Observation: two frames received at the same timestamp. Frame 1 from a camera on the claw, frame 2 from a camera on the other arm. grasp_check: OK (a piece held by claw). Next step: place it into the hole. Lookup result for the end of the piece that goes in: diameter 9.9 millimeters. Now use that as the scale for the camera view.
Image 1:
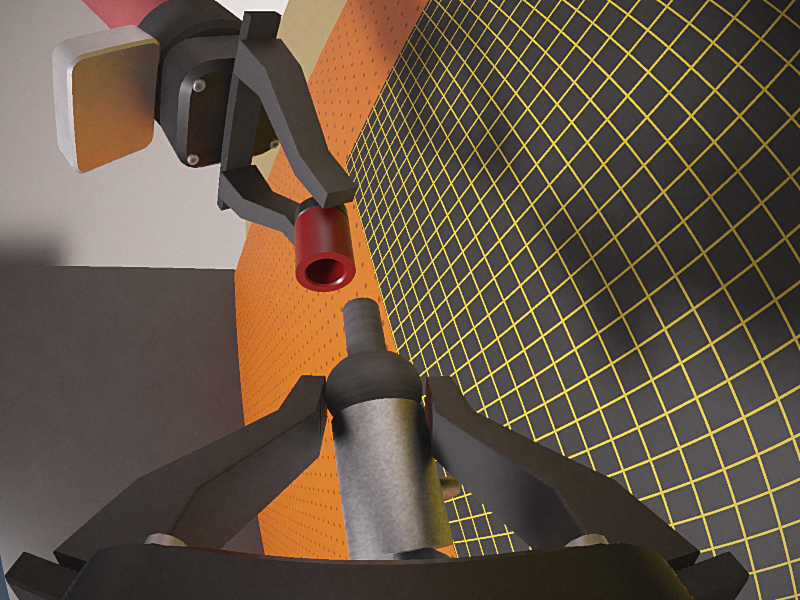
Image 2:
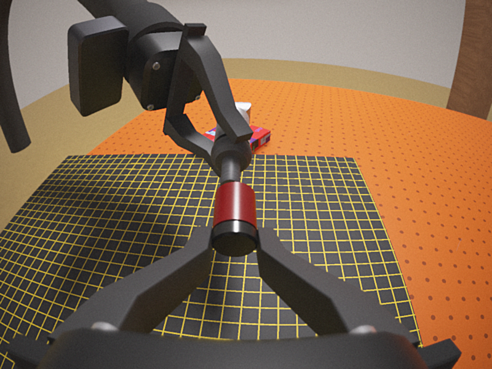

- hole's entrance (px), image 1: x=325, y=273
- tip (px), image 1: x=360, y=308
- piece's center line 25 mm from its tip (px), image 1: x=373, y=393
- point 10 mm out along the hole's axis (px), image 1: x=328, y=301
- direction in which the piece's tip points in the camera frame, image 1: [-0.17, -0.79, 0.59]
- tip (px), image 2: x=230, y=186
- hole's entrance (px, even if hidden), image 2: x=235, y=196
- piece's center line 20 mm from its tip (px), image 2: x=231, y=160
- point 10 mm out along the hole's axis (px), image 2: x=235, y=180
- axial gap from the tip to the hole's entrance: 13.7 mm
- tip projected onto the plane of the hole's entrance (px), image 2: x=229, y=207
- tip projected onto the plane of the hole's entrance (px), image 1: x=354, y=269

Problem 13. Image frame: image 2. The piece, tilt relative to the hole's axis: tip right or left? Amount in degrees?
0°

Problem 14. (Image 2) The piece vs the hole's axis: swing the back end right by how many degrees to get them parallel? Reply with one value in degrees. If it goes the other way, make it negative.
0

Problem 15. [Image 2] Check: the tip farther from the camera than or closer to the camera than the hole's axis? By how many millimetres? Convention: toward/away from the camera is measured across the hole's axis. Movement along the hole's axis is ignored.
8.0 mm farther

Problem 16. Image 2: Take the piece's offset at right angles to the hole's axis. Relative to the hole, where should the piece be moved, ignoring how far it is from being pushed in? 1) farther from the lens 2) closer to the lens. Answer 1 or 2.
2
